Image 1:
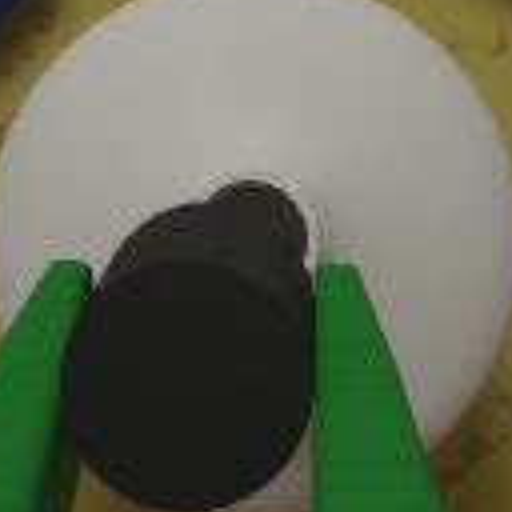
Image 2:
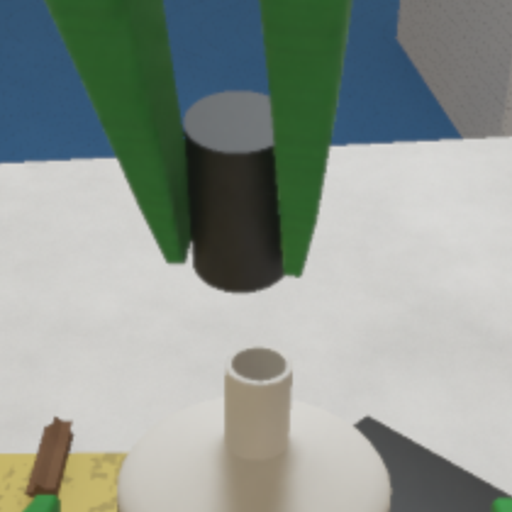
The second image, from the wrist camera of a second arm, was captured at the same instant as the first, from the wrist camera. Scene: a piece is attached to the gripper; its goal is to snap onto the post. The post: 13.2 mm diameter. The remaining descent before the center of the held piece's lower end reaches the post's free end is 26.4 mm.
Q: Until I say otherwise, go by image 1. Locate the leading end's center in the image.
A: [207, 308]
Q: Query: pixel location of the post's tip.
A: [249, 239]
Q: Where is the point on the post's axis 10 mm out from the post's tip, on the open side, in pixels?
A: [248, 239]
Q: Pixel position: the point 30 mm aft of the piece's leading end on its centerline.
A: [186, 386]
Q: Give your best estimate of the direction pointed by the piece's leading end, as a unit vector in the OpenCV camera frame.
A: [0.01, -0.03, 1.00]
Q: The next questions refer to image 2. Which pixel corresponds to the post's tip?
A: [259, 364]
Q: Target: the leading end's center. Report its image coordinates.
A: [241, 262]
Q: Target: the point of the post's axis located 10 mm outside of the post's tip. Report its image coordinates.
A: [260, 321]
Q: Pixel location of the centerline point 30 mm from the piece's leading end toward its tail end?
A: [237, 121]
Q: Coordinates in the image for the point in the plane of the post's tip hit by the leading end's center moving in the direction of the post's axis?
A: [238, 379]
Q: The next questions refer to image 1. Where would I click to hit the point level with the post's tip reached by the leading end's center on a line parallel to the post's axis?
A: [217, 301]
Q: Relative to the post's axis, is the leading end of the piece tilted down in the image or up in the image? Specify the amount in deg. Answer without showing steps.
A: Up, 9 degrees
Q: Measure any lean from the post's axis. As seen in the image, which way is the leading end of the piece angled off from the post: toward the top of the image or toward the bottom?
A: top
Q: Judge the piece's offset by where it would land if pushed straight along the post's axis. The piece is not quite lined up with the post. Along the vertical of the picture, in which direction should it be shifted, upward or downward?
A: Upward
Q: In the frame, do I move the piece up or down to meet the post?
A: up
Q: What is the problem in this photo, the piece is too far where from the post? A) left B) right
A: A
